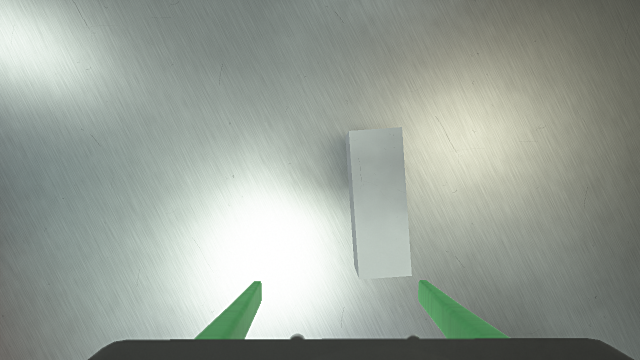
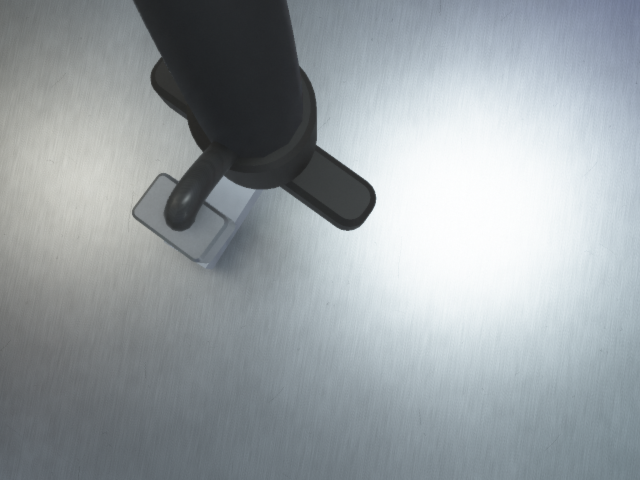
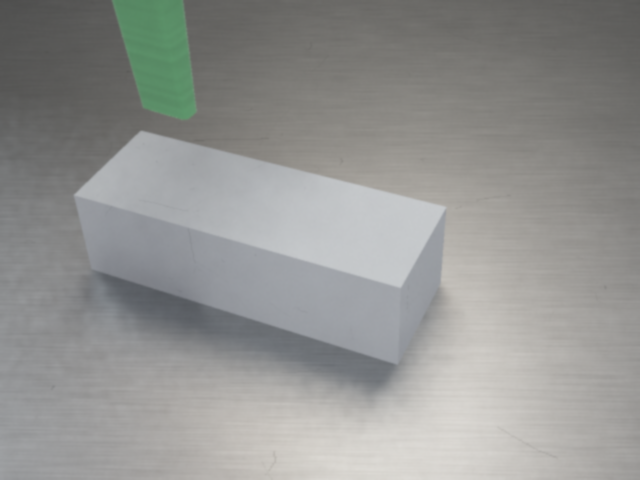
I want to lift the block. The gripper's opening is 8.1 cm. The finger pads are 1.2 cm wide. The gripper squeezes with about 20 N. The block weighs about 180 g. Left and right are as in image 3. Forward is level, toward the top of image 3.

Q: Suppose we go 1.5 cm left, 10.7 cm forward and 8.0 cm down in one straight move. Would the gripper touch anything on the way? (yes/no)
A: no
